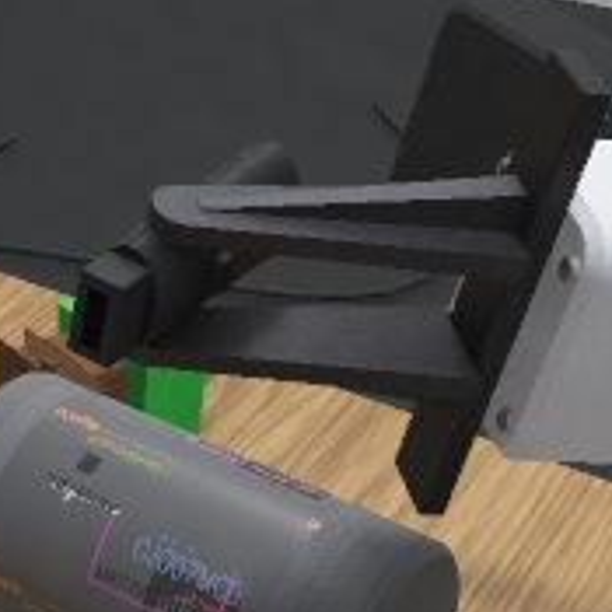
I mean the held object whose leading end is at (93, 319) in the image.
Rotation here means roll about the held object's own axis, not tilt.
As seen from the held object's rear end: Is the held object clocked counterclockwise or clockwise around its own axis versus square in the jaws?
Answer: Clockwise
